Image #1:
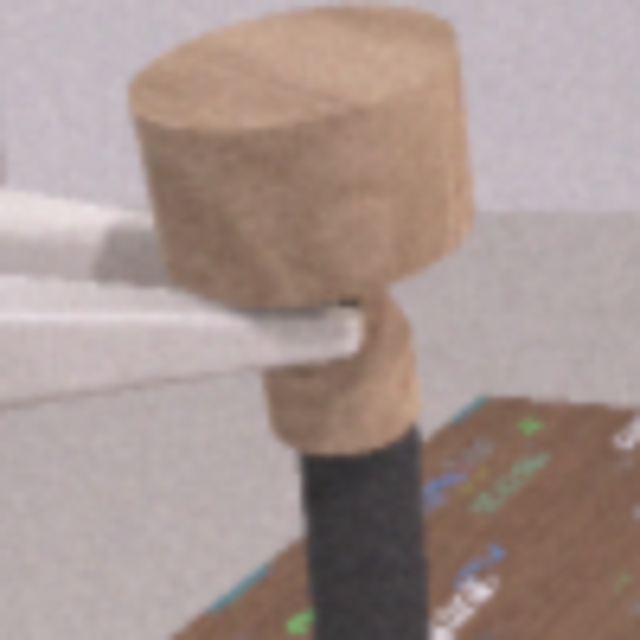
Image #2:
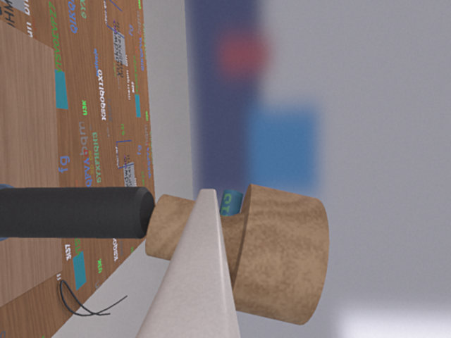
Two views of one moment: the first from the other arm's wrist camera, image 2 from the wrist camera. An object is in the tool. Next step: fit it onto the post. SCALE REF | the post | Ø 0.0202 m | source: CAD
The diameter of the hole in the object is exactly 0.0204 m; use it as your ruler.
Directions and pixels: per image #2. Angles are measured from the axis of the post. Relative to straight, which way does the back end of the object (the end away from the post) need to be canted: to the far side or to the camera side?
Camera side

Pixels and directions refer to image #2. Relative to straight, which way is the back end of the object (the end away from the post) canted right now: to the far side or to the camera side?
Far side

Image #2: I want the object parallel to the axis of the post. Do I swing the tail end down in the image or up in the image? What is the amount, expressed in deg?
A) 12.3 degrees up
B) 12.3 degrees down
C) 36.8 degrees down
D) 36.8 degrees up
A

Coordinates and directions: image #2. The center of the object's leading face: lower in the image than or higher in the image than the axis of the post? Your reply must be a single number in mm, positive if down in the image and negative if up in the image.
+5
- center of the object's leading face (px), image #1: (345, 414)
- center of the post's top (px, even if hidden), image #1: (357, 422)
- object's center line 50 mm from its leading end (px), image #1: (298, 121)
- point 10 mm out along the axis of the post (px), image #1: (353, 363)
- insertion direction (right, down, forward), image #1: [0.11, 0.94, 0.32]
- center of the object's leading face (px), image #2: (156, 224)
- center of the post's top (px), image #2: (147, 212)
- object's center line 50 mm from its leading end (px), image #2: (281, 252)
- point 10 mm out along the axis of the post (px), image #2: (173, 212)
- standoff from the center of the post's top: 3 mm
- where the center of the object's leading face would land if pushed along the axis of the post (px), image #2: (149, 224)
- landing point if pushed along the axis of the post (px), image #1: (346, 431)

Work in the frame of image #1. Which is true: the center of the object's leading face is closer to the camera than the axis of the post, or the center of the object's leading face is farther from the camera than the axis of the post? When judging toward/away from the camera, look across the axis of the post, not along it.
closer
